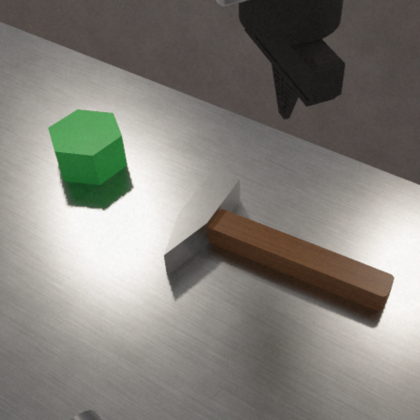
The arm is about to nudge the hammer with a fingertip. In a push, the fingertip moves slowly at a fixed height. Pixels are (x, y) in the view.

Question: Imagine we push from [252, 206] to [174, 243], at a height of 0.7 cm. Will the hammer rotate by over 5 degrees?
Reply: Yes
